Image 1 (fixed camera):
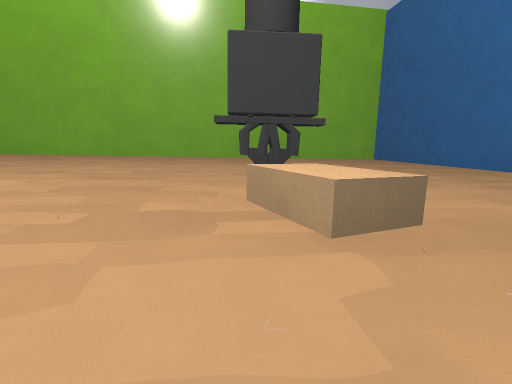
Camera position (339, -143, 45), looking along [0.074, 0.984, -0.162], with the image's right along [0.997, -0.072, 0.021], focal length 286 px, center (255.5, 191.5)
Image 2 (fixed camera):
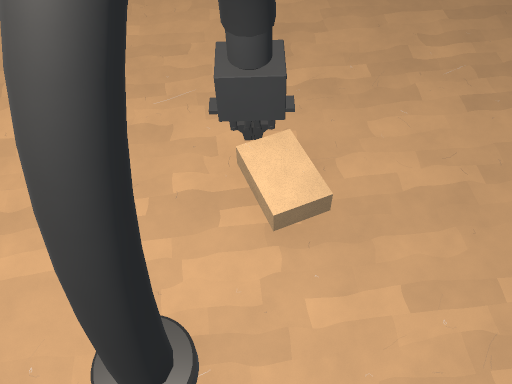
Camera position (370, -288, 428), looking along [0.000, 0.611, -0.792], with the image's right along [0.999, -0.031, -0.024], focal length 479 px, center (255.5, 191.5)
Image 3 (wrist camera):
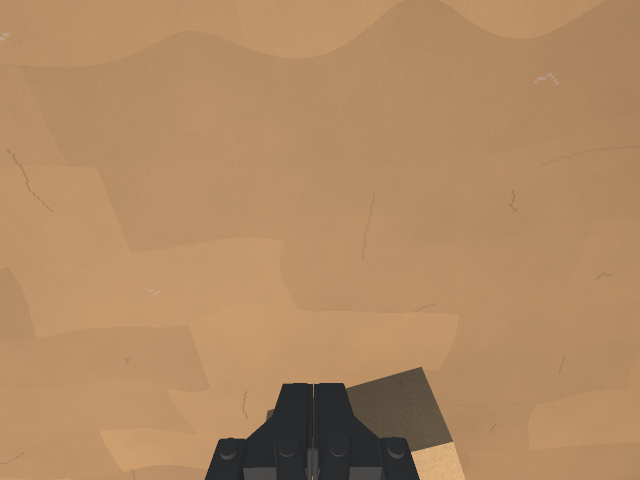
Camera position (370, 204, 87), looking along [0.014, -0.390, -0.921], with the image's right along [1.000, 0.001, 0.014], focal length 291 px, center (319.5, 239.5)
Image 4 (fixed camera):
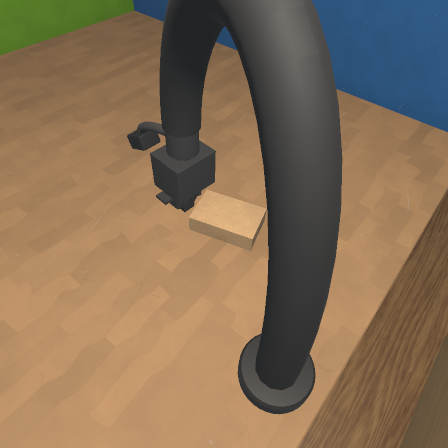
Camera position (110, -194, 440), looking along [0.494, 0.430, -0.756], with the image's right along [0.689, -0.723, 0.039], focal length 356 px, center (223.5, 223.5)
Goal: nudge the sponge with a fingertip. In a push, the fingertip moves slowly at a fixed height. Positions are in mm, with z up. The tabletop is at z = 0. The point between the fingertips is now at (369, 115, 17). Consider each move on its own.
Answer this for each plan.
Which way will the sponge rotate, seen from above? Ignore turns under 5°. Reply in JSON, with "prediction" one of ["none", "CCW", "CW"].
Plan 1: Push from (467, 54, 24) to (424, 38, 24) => {"prediction": "CW"}
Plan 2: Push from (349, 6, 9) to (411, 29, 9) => {"prediction": "CCW"}
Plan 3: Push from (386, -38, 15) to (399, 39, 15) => {"prediction": "none"}
